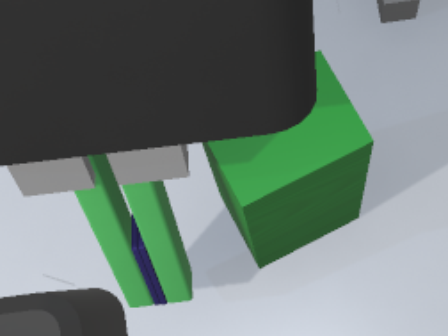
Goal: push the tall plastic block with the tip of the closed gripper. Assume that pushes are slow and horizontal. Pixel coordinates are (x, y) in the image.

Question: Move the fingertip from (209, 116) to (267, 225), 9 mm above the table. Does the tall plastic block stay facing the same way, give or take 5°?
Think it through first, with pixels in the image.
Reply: In the image, it goes mostly down.
The center of mass is at (286, 172). Projected to the push's height, it's at (288, 199).
The push's line passes left of the center of mass.
Pushing down, left of the center of mass, turns it counterclockwise.
Answer: No
